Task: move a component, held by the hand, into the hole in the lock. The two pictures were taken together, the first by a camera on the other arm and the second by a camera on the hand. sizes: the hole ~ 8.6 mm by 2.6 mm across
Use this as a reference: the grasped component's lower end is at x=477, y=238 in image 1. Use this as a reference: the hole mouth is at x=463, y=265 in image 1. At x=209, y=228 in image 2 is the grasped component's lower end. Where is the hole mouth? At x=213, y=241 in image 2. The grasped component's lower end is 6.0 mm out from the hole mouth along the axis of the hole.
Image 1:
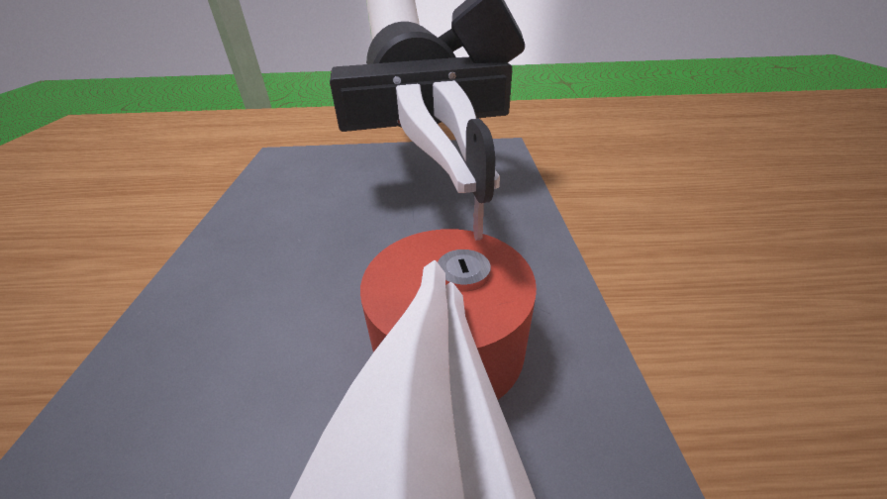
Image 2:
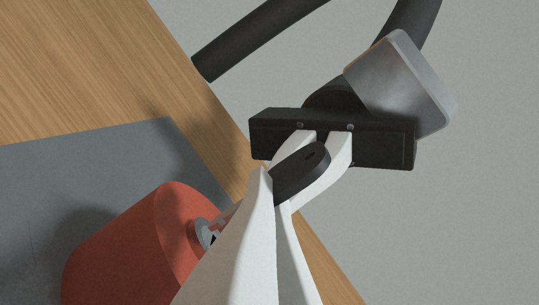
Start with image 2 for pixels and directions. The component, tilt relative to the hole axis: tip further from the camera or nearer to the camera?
Further
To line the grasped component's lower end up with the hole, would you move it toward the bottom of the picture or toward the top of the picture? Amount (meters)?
Down, 0.005 m
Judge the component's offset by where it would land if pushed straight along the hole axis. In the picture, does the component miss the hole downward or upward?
It misses upward in the picture.
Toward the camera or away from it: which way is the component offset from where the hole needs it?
Toward
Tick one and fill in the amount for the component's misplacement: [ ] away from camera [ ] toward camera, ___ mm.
Toward camera, 11 mm
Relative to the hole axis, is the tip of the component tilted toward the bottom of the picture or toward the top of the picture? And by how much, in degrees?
Up, 1°
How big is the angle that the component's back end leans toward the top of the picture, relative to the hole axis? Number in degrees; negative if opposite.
-1
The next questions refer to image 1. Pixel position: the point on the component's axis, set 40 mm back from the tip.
x=479, y=145
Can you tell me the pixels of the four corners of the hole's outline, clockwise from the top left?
x=457, y=259, x=464, y=258, x=469, y=272, x=463, y=273
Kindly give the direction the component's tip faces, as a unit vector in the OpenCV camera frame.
[0.04, 0.80, 0.59]
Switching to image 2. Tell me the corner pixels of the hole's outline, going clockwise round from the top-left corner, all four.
x=212, y=233, x=216, y=238, x=214, y=250, x=210, y=245
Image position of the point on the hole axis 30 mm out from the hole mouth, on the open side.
x=279, y=196
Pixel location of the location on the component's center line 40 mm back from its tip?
x=306, y=163
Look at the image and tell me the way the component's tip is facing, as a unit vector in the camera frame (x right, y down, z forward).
[-0.81, 0.56, 0.18]
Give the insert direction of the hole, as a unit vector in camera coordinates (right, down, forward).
[-0.81, 0.57, 0.15]
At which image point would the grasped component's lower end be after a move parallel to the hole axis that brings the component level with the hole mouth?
x=196, y=237
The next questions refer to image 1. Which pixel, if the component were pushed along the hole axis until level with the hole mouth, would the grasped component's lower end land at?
x=476, y=249
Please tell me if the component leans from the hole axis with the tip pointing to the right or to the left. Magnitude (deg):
Right, 1°
